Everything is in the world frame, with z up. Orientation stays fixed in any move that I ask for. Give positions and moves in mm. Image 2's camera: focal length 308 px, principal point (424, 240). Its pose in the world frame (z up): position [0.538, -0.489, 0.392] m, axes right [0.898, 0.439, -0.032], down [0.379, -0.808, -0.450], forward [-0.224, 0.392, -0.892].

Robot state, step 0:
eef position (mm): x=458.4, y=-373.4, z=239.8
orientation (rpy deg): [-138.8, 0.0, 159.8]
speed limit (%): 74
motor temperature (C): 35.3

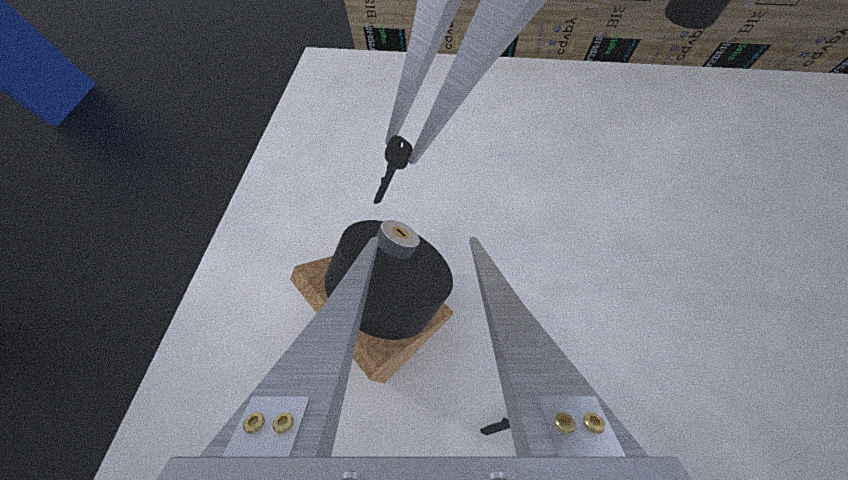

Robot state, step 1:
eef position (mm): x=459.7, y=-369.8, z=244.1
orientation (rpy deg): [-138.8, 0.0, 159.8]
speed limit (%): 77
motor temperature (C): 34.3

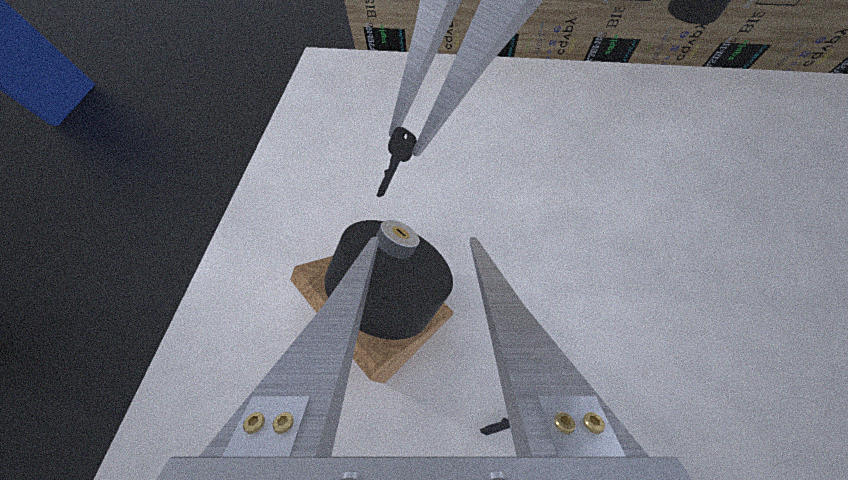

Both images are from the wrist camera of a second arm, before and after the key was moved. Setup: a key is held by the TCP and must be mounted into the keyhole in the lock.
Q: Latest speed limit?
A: 77%
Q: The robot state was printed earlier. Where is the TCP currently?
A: x=459.7, y=-369.8, z=244.1
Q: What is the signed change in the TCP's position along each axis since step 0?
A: x=1.3, y=3.6, z=4.3
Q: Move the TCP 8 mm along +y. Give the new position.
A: x=459.7, y=-361.8, z=244.1
